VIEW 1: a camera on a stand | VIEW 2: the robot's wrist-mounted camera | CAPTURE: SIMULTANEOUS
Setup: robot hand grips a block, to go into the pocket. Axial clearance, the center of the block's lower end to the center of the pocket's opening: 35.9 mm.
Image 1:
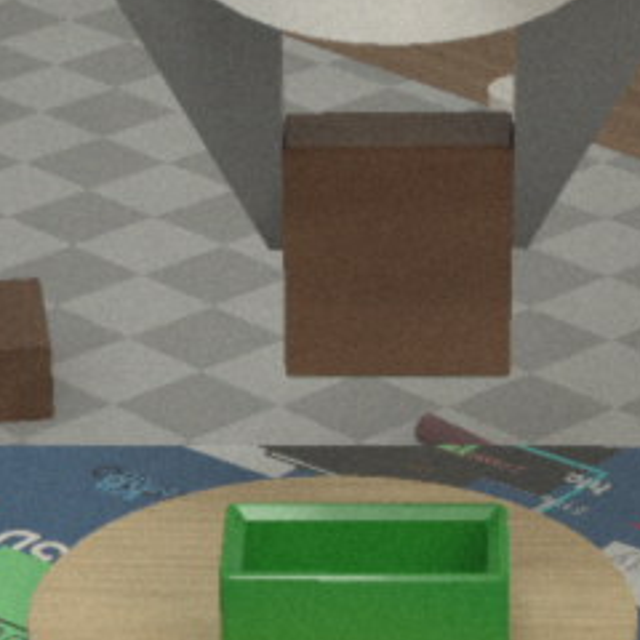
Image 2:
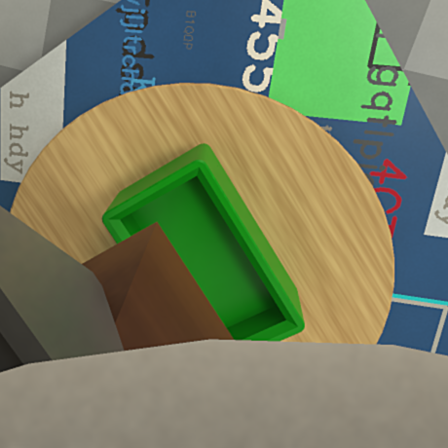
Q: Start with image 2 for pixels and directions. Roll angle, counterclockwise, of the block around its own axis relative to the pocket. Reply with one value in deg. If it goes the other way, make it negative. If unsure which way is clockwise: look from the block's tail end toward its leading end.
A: 0
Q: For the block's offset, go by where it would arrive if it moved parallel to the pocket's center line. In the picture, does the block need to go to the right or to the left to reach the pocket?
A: It needs to go to the right.
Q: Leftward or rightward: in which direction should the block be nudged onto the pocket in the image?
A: Rightward
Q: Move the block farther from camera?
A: Yes
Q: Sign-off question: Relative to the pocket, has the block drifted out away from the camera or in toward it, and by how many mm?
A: In toward the camera, 4.0 mm
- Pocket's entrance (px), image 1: [365, 538]
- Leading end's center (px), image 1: [397, 358]
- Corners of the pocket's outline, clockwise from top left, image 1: [246, 510], [487, 511], [488, 568], [240, 567]
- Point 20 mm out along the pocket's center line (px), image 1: [364, 440]
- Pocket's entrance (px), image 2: [202, 272]
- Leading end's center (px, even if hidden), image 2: [172, 324]
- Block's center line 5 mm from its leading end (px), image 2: [169, 337]
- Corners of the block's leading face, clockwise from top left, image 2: [85, 265], [156, 225], [259, 383], [187, 413]
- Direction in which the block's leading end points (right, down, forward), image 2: [0.21, -0.31, 0.93]
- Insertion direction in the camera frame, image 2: [0.21, -0.31, 0.93]
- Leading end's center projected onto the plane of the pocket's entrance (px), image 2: [187, 255]
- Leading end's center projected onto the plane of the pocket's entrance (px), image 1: [397, 536]
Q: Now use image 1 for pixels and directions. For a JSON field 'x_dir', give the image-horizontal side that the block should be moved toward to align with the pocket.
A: left
